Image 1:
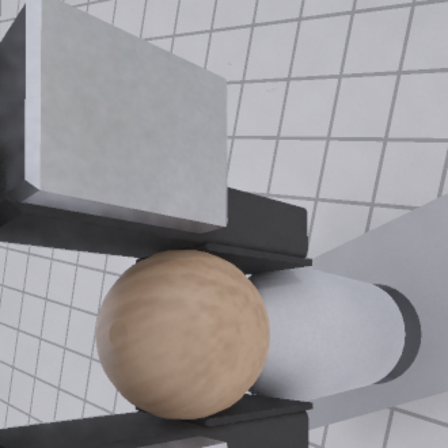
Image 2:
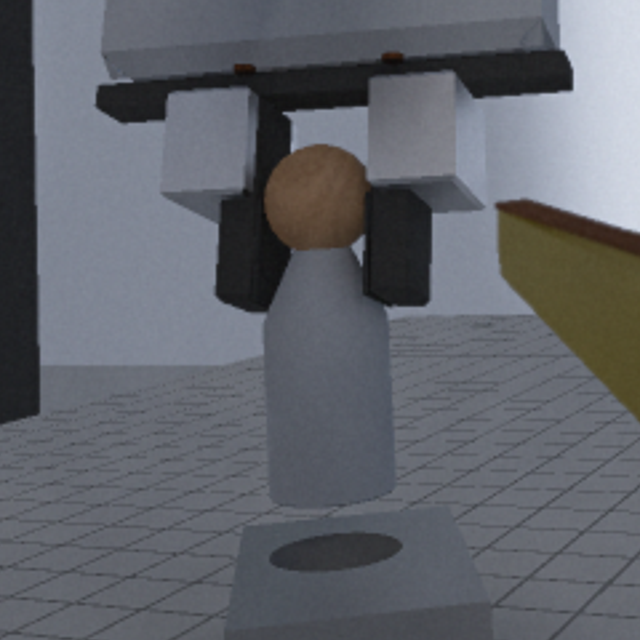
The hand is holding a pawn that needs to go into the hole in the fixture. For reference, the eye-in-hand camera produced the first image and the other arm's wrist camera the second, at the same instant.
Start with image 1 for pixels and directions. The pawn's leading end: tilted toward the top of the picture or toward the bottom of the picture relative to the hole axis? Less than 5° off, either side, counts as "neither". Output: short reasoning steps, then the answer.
Leading end at [353, 333]
50 mm back along its center line: [232, 334]
If it were straight, that would be at [232, 334]
The difference has a component of 0.0 px toward the bottom of the picture
At about 6.22 px/mm, that's 0.0 / 6.22 = 0.0 mm
Its rear end leans asin(0.0 / 50) = 0° that way
=> neither
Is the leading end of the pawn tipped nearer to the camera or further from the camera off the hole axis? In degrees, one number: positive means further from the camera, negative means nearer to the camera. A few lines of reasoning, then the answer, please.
Leading end at [353, 333]
50 mm back along its center line: [232, 334]
If it were straight, that would be at [232, 334]
The difference has a component of 0.0 px further from the camera
At about 4.99 px/mm, that's 0.0 / 4.99 = 0.0 mm
Its rear end leans asin(0.0 / 50) = 0° that way
=> 0
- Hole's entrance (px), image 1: [370, 333]
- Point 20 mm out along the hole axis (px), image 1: [340, 333]
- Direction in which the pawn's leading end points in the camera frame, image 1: [0.51, 0.01, 0.86]
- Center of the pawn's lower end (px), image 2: [333, 492]
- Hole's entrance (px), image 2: [336, 551]
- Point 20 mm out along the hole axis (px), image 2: [331, 452]
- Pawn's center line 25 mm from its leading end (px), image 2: [328, 370]
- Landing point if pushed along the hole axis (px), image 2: [336, 551]
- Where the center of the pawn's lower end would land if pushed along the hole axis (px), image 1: [370, 333]
